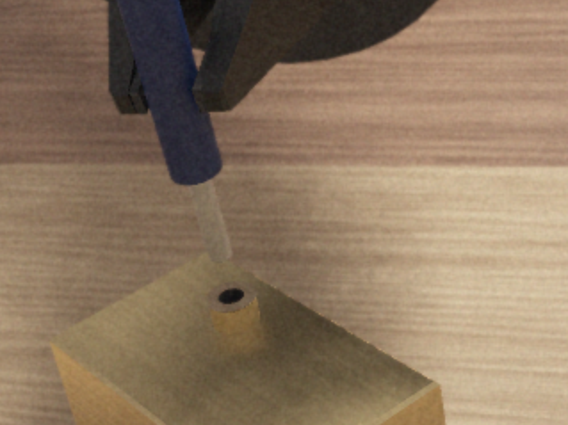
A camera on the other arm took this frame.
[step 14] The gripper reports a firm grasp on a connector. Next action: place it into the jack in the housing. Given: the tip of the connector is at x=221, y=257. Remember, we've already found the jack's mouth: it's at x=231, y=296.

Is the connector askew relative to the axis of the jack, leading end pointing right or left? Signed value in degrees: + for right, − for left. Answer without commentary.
+2
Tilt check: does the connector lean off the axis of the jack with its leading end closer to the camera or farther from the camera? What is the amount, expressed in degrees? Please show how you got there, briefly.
Leading end at x=221, y=257
30 mm back along its center line: x=177, y=105
If it were straight, that would be at x=183, y=95
The difference has a component of 7.4 px closer to the camera
At about 2.84 px/mm, that's 7.4 / 2.84 = 2.6 mm
Its top leans asin(2.6 / 30) = 5° that way, so its leading end points farther from the camera
Answer: 5 degrees farther
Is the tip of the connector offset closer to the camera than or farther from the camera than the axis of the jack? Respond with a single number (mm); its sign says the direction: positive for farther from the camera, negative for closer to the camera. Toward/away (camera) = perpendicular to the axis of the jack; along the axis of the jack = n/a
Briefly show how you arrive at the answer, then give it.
Leading end at x=221, y=257, jack at x=231, y=296
Gap along the axis ≈ 8.2 mm
Pushed straight in, it lands at x=230, y=298
Its miss has a component of 1.5 px closer to the camera
Scale that way ≈ 3.29 px/mm
Offset = 1.5 / 3.29 = 0.5 mm
Answer: -0.5
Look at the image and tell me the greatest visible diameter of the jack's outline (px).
27
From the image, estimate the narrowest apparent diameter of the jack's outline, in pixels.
15
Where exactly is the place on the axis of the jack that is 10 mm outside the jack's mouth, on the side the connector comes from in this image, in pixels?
x=219, y=246
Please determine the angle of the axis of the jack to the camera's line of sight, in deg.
57
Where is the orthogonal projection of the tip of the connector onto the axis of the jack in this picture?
x=221, y=256
